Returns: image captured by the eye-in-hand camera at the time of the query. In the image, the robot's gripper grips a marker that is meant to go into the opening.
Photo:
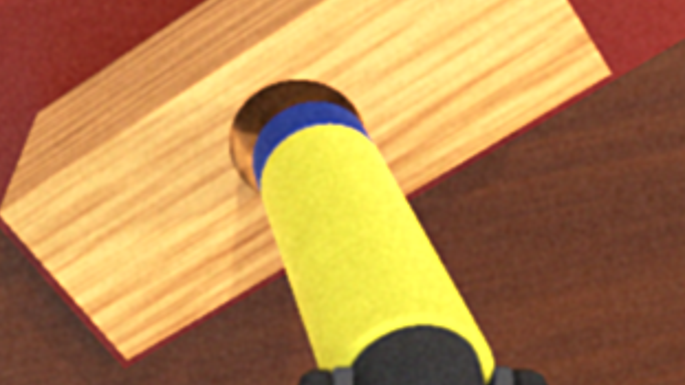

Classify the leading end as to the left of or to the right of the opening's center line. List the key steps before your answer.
Leading end at (310, 154), opening at (297, 142)
Gap along the axis ≈ 8.3 mm
Pushed straight in, it lands at (308, 130)
Its miss has a component of 11.8 px to the right
Scale that way ≈ 6.78 px/mm
Offset = 11.8 / 6.78 = 1.7 mm
Answer: Right
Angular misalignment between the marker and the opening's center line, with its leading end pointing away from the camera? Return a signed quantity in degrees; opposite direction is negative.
-1
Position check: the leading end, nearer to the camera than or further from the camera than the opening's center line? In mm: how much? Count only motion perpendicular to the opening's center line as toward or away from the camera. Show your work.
Leading end at (310, 154), opening at (297, 142)
Gap along the axis ≈ 8.3 mm
Pushed straight in, it lands at (308, 130)
Its miss has a component of 11.4 px nearer to the camera
Scale that way ≈ 6.17 px/mm
Offset = 11.4 / 6.17 = 1.8 mm
Answer: Nearer, 1.8 mm
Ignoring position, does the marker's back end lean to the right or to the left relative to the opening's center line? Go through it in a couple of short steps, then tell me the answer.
Leading end at (310, 154)
50 mm back along its center line: (399, 354)
If it were straight, that would be at (331, 356)
The difference has a component of 68.9 px to the right
At about 9.55 px/mm, that's 68.9 / 9.55 = 7.2 mm
Its back end leans asin(7.2 / 50) = 8° that way, so its leading end points to the left
Answer: Right
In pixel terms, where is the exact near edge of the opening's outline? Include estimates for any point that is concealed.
(291, 79)
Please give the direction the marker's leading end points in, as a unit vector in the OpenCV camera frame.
[-0.15, -0.43, 0.89]
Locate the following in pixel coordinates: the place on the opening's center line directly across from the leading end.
(299, 167)
